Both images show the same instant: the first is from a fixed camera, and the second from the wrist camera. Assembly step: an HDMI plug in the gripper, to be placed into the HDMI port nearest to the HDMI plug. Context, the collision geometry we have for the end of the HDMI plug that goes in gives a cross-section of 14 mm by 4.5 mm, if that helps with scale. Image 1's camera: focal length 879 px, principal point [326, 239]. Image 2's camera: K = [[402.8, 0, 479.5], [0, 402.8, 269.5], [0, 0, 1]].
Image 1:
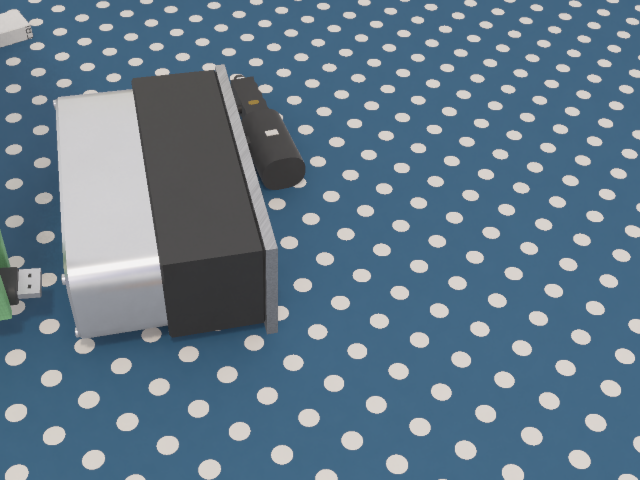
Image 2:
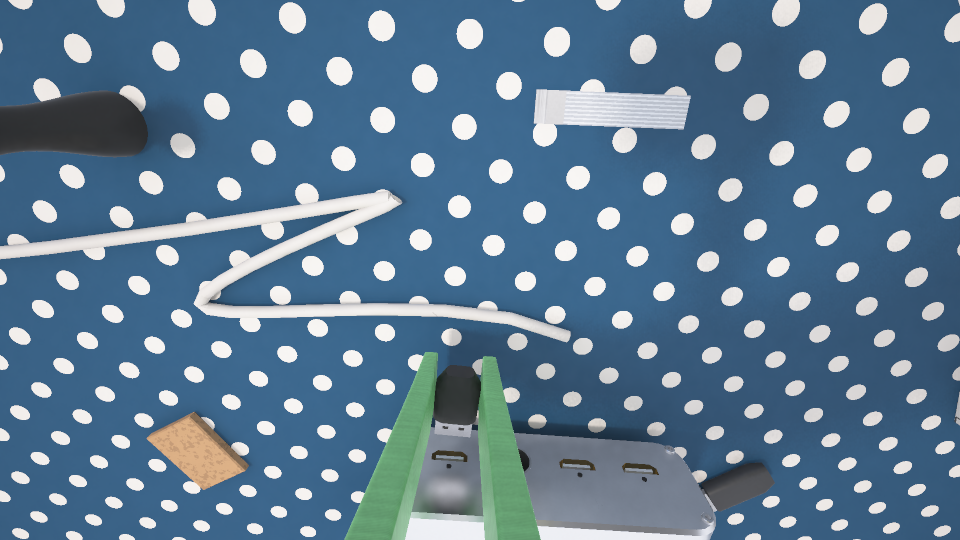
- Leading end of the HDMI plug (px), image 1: [41, 284]
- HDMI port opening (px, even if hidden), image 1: [72, 279]
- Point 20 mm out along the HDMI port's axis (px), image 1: [22, 287]
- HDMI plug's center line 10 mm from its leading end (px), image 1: [15, 285]
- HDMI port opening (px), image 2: [449, 455]
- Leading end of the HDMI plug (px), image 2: [452, 431]
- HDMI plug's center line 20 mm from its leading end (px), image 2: [457, 393]
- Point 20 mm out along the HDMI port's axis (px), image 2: [452, 416]
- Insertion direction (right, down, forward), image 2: [-0.09, 0.92, 0.37]
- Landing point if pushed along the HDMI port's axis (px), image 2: [450, 455]
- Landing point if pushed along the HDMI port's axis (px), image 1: [72, 279]
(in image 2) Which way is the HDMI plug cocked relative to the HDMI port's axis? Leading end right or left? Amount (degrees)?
2 degrees left
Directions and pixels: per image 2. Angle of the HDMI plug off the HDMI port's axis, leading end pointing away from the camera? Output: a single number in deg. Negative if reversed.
5
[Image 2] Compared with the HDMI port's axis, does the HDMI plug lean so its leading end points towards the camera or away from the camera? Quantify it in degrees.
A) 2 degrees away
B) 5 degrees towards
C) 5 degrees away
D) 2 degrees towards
C
